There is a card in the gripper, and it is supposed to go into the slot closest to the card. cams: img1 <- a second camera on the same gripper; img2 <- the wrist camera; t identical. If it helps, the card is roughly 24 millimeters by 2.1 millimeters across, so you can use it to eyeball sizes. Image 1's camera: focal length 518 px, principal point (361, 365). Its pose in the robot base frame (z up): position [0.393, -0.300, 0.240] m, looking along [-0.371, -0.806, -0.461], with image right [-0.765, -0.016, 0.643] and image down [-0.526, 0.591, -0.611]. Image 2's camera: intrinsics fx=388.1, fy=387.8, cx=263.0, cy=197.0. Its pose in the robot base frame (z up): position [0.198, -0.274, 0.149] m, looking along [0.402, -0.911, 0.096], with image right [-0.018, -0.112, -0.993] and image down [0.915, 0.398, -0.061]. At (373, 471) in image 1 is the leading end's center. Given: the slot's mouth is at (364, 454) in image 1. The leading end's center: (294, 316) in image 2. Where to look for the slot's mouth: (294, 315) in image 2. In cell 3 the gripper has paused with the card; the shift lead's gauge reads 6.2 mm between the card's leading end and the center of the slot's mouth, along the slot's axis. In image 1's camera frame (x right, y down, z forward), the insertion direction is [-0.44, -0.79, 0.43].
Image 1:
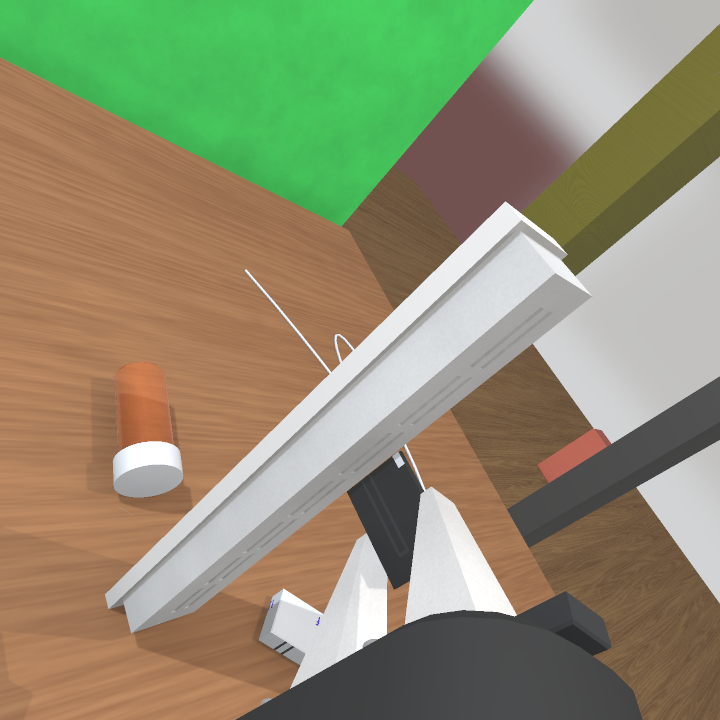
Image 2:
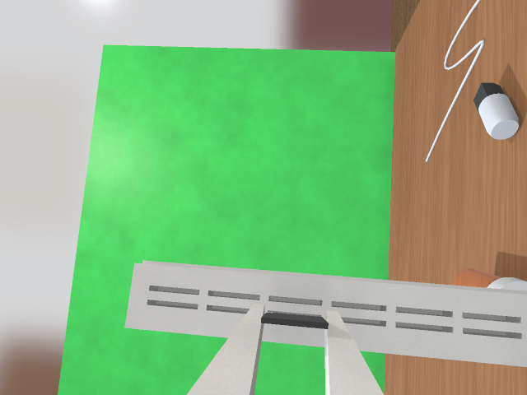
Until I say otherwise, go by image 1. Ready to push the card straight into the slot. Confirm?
Yes. It's lined up and straight, so guide it straight in.
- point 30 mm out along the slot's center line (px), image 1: (411, 544)
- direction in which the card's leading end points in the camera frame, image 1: [-0.44, -0.79, 0.42]
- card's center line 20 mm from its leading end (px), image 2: (294, 320)
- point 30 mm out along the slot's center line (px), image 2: (294, 321)
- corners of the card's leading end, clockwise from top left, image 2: (267, 311), (322, 316), (321, 321), (266, 316)
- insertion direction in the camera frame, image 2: [0.08, 0.22, 0.97]
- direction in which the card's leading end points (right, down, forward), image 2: [0.08, 0.23, 0.97]
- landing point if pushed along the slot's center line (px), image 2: (294, 315)
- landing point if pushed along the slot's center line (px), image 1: (364, 454)
